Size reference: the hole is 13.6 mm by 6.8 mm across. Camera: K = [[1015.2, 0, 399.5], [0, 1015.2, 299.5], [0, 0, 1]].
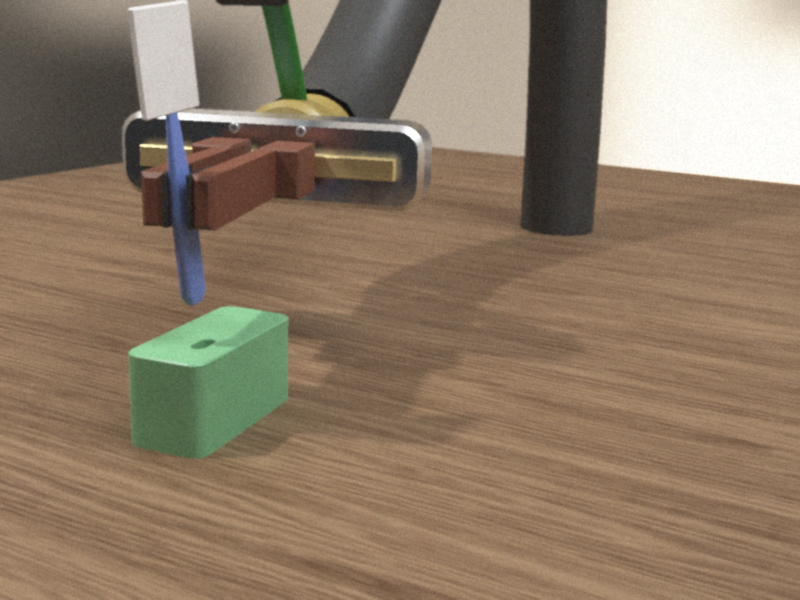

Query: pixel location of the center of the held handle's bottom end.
[194, 302]

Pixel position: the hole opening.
[203, 344]

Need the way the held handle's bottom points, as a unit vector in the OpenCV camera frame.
[0.04, 0.93, 0.36]

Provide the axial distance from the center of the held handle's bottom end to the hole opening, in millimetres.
17.4 mm

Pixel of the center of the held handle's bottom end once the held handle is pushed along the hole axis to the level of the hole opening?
[195, 343]

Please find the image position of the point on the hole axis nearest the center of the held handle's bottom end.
[202, 303]

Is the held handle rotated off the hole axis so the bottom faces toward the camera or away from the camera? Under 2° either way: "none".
away

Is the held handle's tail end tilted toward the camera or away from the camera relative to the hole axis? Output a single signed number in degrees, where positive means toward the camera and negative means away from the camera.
4

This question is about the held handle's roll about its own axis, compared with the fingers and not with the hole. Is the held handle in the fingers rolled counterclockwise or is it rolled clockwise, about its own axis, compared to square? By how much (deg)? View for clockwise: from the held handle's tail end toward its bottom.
clockwise, 18°

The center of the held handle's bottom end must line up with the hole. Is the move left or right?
right

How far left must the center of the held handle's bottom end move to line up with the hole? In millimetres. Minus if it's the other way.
-3.2

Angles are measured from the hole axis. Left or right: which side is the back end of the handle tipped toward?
Left

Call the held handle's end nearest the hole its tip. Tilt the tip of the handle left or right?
Left

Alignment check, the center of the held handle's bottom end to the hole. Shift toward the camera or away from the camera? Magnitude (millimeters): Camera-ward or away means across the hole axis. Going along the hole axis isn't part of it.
toward, 1.6 mm

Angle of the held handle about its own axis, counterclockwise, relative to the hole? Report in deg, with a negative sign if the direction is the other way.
-7

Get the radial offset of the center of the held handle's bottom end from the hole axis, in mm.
3.5 mm
